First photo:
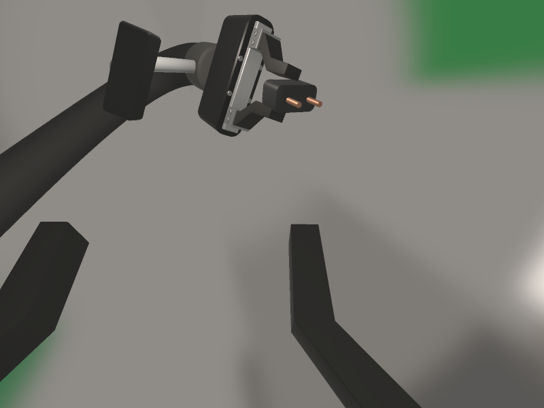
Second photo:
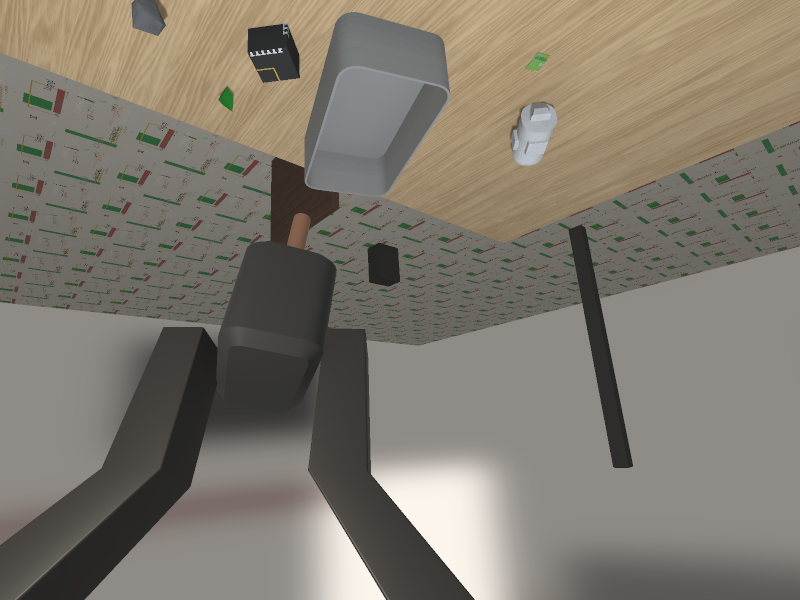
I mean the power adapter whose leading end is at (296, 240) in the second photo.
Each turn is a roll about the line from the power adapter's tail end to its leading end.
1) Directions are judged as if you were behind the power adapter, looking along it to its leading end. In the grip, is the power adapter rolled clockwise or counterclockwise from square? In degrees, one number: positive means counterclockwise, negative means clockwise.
-19

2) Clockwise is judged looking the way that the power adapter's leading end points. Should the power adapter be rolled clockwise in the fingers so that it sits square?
no

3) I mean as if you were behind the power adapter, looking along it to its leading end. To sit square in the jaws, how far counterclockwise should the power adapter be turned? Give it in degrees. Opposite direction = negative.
19

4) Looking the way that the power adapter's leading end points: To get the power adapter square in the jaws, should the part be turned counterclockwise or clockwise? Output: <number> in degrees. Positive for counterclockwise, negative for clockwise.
19
